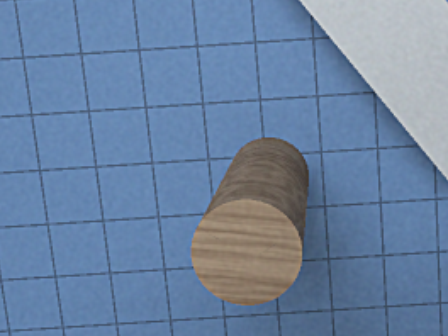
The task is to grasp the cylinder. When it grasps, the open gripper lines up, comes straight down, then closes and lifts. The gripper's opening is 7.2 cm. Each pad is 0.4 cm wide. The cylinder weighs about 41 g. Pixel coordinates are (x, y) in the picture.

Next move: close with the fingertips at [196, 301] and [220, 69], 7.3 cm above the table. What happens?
It slips out as the fingers close.
